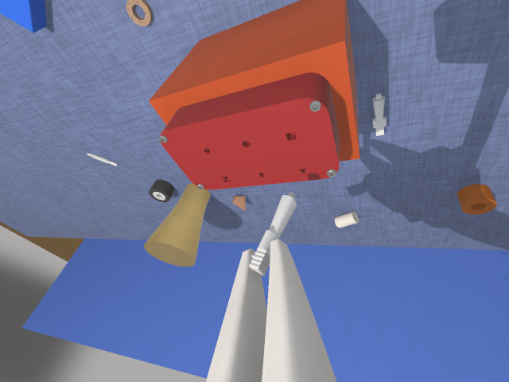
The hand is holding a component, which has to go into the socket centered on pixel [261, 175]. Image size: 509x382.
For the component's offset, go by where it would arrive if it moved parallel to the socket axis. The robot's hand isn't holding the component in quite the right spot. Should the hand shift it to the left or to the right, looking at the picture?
It should shift it to the left.

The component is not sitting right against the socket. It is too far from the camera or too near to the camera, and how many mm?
Too near to the camera, by 20.6 mm.

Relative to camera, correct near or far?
Far

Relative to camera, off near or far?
Near

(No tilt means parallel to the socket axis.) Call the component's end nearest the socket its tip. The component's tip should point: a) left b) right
a

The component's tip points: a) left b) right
b

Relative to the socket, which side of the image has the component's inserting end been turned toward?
Right

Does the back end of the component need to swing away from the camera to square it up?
No

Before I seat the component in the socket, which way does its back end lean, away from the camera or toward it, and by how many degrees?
Away from the camera, by 8 degrees.
